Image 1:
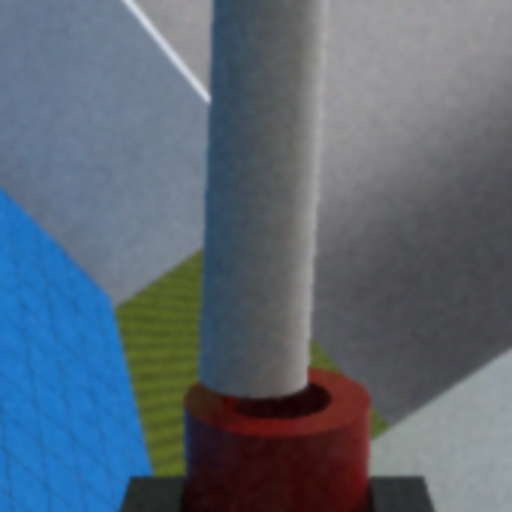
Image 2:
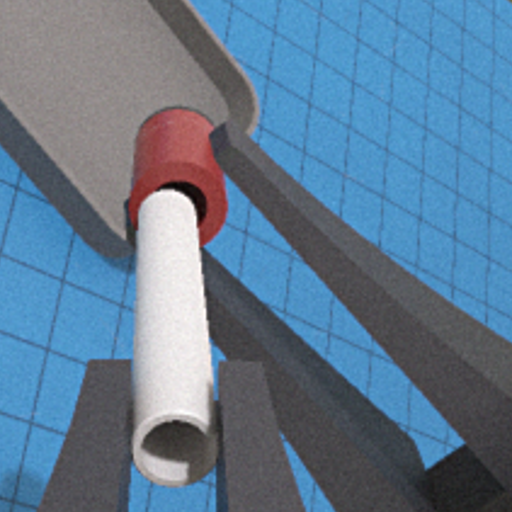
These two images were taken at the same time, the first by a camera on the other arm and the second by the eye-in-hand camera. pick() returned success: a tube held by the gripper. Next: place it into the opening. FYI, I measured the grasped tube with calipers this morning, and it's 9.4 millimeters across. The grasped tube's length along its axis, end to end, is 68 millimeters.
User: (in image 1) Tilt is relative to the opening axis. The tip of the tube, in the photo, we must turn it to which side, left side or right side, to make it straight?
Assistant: right
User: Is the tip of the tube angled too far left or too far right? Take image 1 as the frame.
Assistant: Too far left
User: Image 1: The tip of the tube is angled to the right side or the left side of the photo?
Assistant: It is angled to the left side.
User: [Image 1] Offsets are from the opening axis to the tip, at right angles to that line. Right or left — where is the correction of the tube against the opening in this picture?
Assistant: Right
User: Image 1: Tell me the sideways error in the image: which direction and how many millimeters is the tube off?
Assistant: Left, 2.1 mm
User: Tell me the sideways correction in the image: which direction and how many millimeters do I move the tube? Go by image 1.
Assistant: Right, 2.1 mm
